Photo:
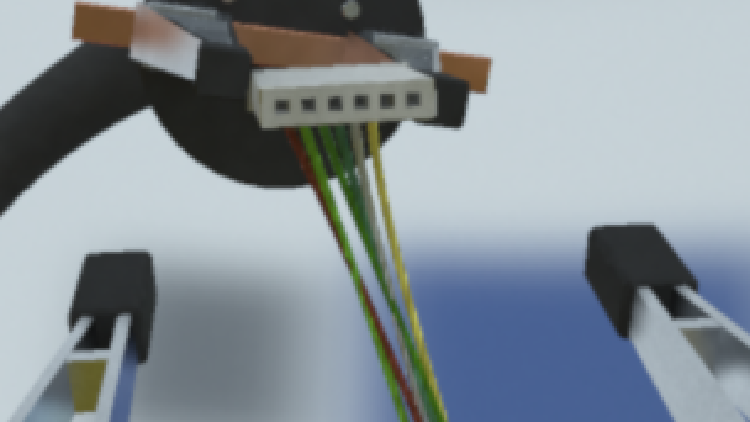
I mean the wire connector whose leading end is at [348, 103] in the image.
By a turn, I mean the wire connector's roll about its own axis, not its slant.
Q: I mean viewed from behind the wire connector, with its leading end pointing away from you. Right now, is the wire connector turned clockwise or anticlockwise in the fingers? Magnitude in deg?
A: Clockwise, 11°
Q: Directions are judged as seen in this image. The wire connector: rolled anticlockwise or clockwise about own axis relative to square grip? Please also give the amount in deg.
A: Anticlockwise, 11°
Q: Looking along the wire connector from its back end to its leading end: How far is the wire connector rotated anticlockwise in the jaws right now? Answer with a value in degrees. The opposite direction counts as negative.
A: -11
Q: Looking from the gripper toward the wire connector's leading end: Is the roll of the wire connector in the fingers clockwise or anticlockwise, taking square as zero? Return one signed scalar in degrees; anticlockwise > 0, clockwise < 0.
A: -11
